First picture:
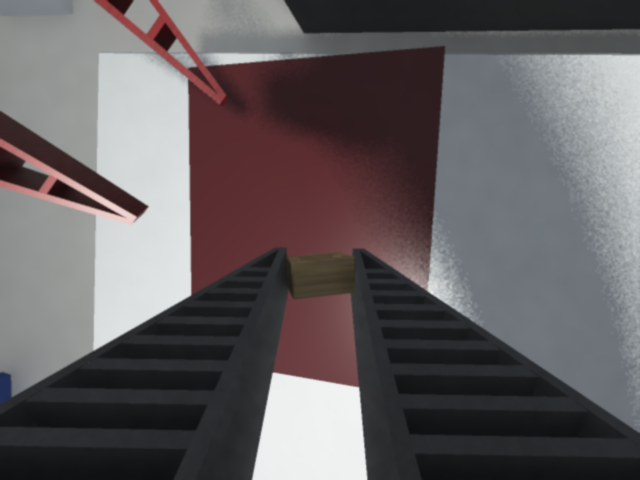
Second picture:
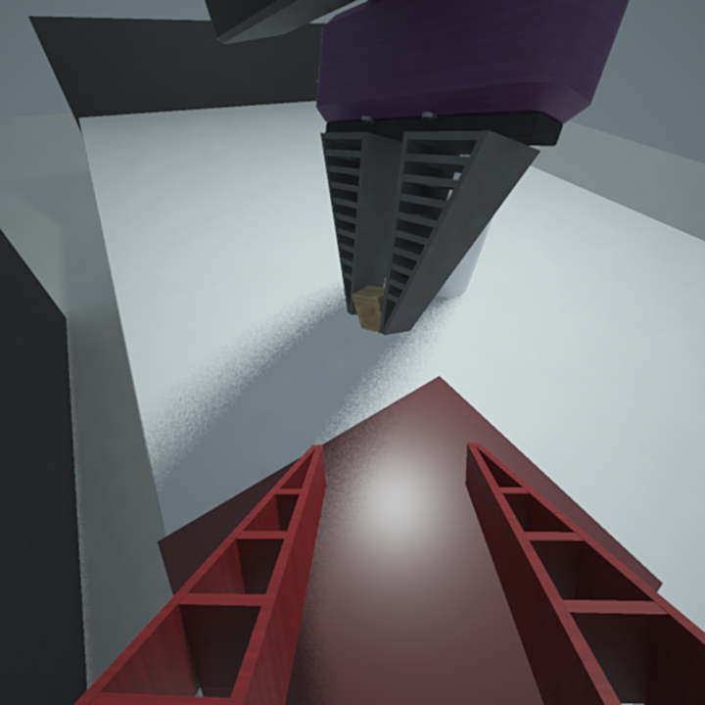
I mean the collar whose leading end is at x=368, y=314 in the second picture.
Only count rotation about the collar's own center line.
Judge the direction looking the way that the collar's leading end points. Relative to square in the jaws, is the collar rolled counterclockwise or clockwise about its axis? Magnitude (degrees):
Clockwise, 13 degrees
